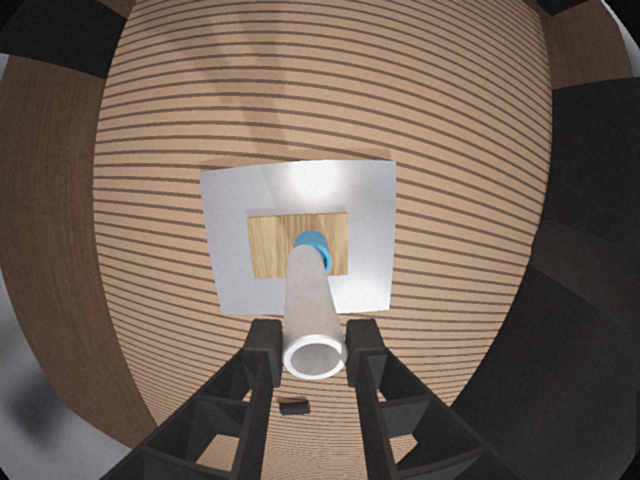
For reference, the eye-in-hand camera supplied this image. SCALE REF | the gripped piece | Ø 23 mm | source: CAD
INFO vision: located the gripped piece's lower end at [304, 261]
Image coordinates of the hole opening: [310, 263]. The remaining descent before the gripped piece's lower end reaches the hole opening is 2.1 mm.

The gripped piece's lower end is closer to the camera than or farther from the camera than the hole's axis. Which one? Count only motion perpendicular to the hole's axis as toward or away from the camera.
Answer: Closer
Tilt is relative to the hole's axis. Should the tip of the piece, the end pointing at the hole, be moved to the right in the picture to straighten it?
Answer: Yes
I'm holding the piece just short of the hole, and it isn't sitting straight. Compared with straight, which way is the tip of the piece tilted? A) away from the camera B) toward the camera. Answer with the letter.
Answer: B
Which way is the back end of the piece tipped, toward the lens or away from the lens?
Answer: Away from the lens
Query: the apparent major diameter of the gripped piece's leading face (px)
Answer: 35 px
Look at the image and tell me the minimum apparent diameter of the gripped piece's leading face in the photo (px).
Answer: 32 px
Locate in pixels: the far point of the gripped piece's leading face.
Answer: [303, 276]
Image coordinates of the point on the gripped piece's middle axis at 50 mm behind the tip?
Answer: [309, 303]
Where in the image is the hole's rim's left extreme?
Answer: [292, 261]
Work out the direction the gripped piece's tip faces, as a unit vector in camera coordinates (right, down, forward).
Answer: [-0.08, -0.35, 0.93]
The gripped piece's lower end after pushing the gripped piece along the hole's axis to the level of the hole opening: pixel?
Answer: [304, 260]
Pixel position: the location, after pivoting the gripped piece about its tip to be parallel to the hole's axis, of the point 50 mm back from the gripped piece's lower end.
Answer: [300, 298]
